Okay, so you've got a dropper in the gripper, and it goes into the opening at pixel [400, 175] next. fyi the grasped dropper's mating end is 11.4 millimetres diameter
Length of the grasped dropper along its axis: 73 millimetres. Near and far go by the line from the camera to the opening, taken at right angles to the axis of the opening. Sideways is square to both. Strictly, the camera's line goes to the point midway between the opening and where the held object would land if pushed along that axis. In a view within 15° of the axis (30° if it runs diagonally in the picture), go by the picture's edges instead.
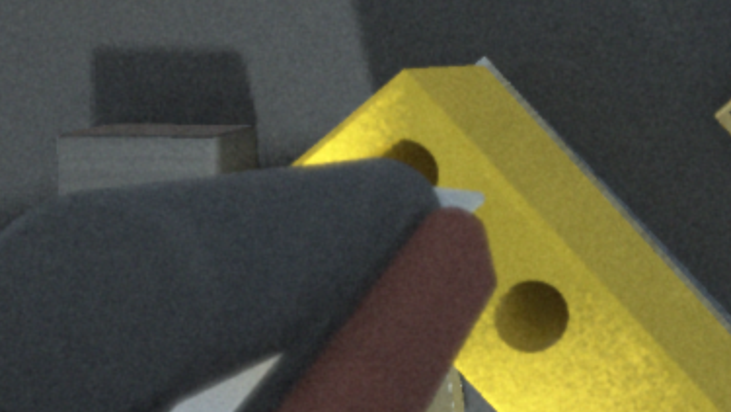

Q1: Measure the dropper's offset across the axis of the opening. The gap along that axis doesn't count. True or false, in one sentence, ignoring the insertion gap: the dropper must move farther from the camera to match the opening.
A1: True, it must move farther from the camera.
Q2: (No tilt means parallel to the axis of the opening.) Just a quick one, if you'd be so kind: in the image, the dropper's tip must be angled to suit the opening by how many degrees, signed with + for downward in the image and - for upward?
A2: -4°
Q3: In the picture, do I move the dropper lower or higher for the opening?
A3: Move it higher in the picture.
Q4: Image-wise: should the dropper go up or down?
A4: Up
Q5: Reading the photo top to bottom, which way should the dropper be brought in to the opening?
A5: Toward the top
